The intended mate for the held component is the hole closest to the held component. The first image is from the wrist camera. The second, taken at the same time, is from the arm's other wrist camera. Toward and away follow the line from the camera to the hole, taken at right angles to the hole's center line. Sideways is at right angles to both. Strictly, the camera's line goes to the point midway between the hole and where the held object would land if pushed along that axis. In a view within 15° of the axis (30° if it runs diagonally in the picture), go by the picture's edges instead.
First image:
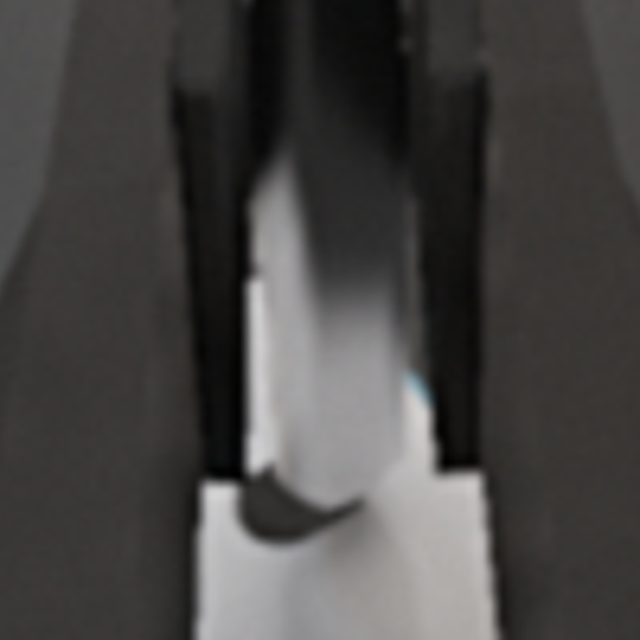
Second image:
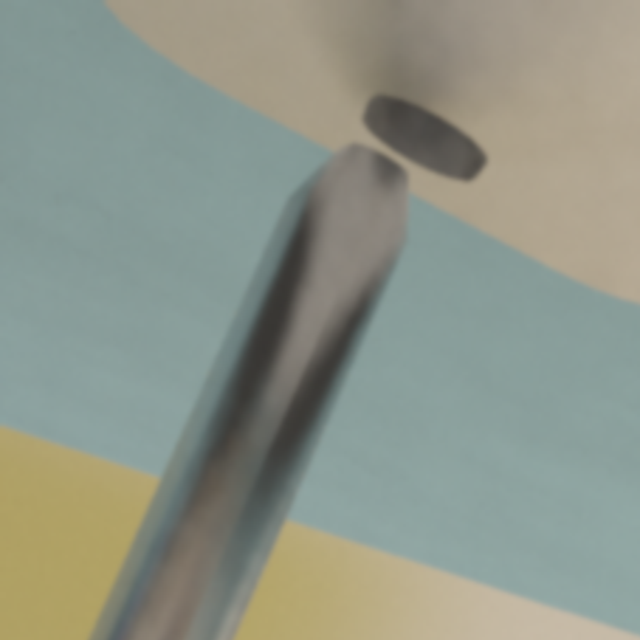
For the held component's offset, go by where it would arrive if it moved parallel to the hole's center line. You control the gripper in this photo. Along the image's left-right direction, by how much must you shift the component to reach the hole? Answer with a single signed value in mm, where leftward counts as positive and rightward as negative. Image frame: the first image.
+2.7 mm
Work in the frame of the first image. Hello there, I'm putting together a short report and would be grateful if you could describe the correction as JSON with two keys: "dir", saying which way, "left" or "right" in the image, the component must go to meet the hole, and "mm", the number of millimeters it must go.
{"dir": "left", "mm": 2.7}
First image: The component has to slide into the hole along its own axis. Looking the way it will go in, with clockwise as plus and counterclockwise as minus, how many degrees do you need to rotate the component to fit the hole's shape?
-11.6°
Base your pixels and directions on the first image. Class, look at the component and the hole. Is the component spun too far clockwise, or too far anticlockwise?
clockwise
